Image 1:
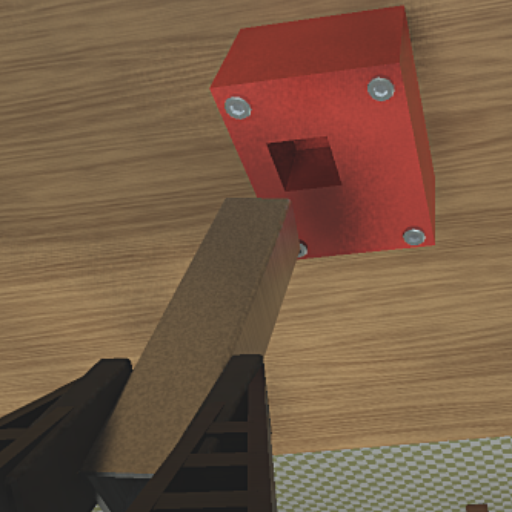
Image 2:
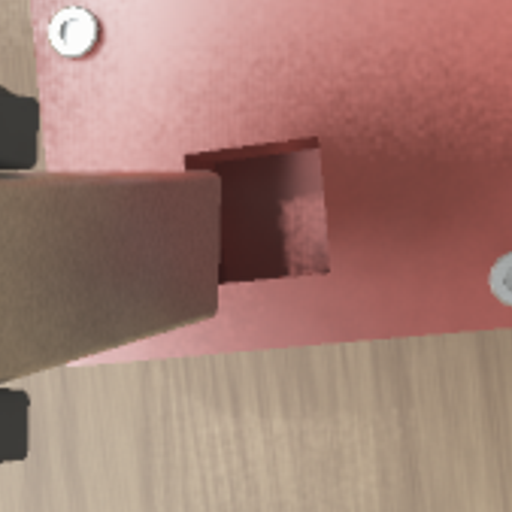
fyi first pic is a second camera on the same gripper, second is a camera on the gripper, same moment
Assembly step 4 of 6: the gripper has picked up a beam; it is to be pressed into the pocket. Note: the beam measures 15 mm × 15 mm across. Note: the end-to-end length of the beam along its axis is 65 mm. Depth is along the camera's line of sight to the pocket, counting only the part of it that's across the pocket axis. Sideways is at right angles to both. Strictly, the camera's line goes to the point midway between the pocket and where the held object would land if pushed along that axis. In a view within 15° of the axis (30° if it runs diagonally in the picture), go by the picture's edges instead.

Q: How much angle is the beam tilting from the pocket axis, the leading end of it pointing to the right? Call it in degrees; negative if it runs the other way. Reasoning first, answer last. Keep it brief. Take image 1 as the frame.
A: Leading end at (263, 225)
50 mm back along its center line: (183, 412)
If it were straight, that would be at (203, 425)
The difference has a component of 22.3 px to the left
At about 6.37 px/mm, that's 22.3 / 6.37 = 3.5 mm
Its rear end leans asin(3.5 / 50) = 4° that way, so its leading end points to the right
Final answer: 4
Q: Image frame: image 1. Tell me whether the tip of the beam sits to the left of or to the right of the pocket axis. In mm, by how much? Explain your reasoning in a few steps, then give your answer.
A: Leading end at (263, 225), pocket at (305, 164)
Gap along the axis ≈ 30.6 mm
Pushed straight in, it lands at (286, 147)
Its miss has a component of 22.3 px to the left
Scale that way ≈ 3.9 px/mm
Offset = 22.3 / 3.9 = 5.7 mm
Final answer: 5.7 mm left
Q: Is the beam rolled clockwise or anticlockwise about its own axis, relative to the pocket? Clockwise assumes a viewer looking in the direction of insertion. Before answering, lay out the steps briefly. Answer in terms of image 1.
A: Across its leading end, its midline runs from (230, 224) to (296, 226)
Matched to the pocket, that would run from (231, 228) to (295, 222)
So it's rolled about 8° clockwise
Final answer: clockwise
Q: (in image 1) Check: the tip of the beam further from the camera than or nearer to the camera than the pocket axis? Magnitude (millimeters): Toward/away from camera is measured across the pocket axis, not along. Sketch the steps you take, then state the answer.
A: Leading end at (263, 225), pocket at (305, 164)
Gap along the axis ≈ 30.6 mm
Pushed straight in, it lands at (286, 147)
Its miss has a component of 11.7 px nearer to the camera
Scale that way ≈ 3.01 px/mm
Offset = 11.7 / 3.01 = 3.9 mm
Final answer: 3.9 mm nearer
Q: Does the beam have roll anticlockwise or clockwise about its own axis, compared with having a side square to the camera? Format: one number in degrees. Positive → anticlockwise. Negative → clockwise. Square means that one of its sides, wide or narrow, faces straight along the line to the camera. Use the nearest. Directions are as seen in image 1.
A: 28
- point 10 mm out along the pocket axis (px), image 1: (299, 188)
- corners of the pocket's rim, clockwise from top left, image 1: (266, 143), (326, 135), (342, 185), (285, 191)
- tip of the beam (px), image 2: (148, 244)
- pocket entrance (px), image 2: (255, 212)
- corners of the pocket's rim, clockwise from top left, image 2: (182, 154), (318, 135), (330, 273), (195, 287)
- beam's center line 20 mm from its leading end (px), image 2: (81, 254)
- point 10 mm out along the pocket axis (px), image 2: (240, 211)
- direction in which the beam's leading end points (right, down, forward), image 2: [0.43, -0.12, 0.89]
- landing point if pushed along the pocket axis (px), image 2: (207, 244)
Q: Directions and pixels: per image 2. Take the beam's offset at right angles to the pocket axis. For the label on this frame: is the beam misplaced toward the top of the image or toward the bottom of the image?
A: Bottom
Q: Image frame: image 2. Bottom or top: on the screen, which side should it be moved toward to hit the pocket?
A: top
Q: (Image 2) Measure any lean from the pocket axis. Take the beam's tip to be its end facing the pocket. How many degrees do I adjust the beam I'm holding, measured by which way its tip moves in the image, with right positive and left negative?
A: -4°
